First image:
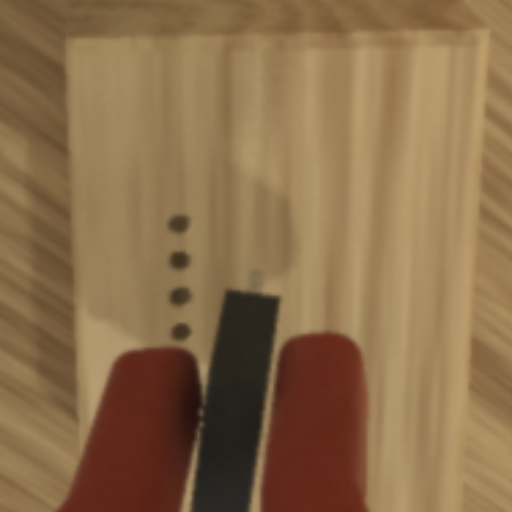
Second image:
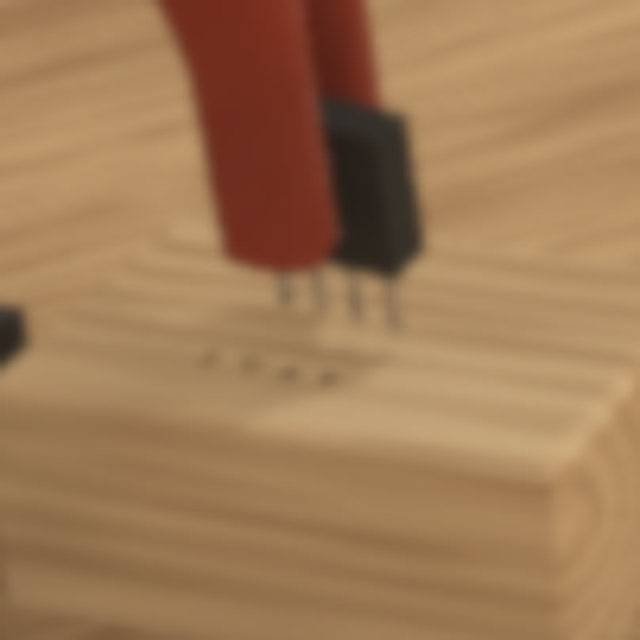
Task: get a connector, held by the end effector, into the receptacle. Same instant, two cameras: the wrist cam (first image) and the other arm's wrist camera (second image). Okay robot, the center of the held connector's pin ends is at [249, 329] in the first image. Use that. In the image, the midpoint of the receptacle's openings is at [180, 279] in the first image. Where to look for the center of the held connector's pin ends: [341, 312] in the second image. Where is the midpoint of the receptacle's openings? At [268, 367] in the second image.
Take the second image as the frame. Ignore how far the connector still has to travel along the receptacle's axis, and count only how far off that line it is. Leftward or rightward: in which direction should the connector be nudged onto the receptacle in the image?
Leftward
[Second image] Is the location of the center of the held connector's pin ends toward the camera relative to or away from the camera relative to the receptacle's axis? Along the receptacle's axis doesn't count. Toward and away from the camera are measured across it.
Away
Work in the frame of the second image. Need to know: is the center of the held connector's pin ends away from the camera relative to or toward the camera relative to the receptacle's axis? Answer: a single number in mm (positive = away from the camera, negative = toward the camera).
3.2
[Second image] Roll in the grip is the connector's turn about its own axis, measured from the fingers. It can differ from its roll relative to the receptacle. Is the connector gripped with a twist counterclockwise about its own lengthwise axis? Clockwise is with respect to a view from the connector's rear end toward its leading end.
No
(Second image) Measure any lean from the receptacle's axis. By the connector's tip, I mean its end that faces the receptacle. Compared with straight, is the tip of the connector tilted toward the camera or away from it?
The tip is tilted 10° away from the camera.
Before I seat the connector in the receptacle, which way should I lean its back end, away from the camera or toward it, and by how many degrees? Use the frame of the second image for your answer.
Away from the camera, by 10 degrees.
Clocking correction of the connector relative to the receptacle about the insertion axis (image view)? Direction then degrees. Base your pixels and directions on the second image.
CCW 7 deg
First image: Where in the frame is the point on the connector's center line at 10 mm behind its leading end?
[238, 396]
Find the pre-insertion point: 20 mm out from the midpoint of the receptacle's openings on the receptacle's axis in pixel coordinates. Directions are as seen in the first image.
[192, 407]
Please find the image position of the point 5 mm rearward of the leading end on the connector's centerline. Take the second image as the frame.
[332, 260]
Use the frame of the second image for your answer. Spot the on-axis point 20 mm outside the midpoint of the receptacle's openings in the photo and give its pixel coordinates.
[242, 128]
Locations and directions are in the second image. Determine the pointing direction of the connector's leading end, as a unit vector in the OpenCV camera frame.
[0.13, 0.69, 0.71]
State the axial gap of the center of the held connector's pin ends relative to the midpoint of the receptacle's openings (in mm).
2.6 mm
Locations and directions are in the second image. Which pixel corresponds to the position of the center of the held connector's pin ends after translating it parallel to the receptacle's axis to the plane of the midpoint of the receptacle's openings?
[344, 342]
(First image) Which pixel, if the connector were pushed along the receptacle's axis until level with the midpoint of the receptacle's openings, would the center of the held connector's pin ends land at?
[247, 315]
